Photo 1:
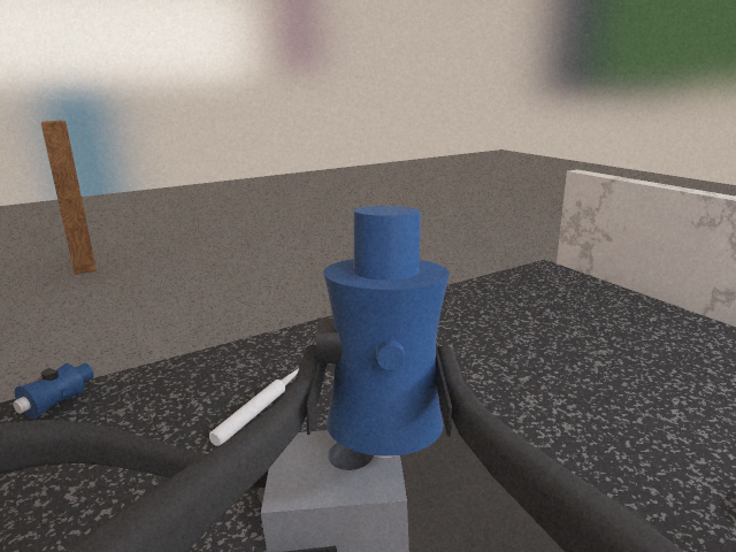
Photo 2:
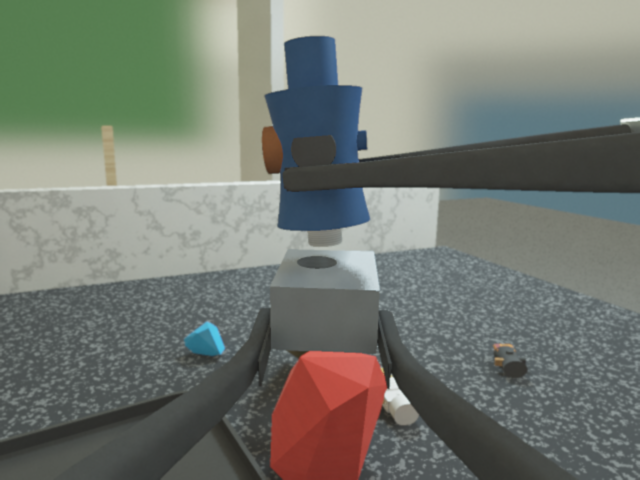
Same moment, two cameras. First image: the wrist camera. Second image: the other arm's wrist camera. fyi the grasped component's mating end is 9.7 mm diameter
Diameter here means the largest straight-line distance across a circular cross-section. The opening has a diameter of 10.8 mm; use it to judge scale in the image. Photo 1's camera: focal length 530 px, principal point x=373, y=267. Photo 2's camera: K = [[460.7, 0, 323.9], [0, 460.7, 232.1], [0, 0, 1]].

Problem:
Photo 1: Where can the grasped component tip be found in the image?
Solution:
x=384, y=445

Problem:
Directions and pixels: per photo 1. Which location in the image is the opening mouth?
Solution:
x=351, y=453

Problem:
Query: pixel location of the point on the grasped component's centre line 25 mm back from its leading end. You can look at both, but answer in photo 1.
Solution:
x=385, y=343

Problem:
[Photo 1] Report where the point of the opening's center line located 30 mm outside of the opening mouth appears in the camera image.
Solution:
x=341, y=338

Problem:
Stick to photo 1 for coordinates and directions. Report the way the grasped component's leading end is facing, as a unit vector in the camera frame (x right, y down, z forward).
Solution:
[-0.01, 0.97, 0.25]

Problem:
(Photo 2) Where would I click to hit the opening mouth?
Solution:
x=316, y=262

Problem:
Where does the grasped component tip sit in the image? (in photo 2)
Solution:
x=325, y=243

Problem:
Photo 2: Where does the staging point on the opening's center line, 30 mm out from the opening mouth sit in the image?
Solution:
x=318, y=148

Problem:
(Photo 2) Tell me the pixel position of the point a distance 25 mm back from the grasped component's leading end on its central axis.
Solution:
x=318, y=153

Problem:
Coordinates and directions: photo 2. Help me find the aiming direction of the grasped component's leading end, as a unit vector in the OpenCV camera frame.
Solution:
[0.08, 0.98, 0.18]

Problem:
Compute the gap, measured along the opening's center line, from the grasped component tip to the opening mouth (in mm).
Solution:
3

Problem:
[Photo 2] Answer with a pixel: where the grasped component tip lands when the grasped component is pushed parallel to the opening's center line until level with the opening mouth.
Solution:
x=325, y=253

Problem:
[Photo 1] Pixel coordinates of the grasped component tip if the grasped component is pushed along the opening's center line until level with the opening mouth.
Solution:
x=384, y=456

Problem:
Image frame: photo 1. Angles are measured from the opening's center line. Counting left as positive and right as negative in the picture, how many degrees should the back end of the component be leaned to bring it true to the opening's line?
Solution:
4°

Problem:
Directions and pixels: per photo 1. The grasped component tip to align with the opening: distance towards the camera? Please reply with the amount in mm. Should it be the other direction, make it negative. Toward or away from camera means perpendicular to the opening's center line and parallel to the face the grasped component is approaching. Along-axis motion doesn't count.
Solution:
-2

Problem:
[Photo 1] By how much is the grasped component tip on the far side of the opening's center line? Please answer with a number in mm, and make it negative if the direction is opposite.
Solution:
-2

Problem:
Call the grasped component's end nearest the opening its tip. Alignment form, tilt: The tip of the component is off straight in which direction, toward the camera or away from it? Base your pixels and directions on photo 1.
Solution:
The tip is off straight by 6° toward the camera.

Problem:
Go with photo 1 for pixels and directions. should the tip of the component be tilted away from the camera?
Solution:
yes

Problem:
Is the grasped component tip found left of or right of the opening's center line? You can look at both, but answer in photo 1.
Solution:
right

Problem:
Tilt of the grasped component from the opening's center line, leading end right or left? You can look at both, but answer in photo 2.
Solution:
right

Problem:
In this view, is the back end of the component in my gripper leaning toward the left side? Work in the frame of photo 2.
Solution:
Yes
